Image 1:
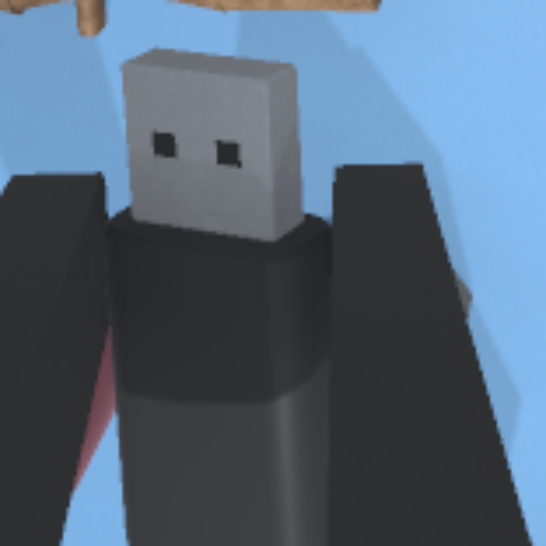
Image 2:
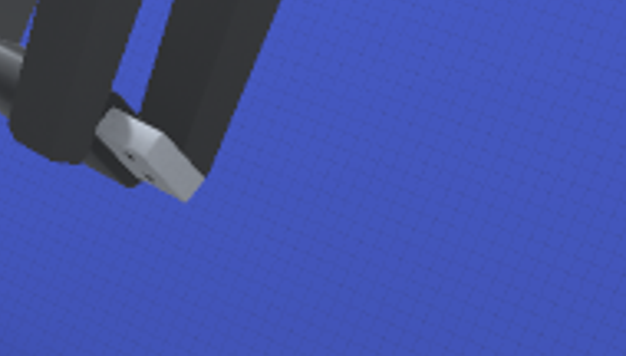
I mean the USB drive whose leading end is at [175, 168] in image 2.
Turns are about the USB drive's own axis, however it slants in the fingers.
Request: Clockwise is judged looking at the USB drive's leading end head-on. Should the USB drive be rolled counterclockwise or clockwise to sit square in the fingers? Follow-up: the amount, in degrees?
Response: counterclockwise, 28 degrees
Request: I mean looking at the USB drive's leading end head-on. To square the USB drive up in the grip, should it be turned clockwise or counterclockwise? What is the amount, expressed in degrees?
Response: counterclockwise, 28 degrees
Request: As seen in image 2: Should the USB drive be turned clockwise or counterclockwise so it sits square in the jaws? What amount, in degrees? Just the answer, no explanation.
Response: counterclockwise, 28 degrees
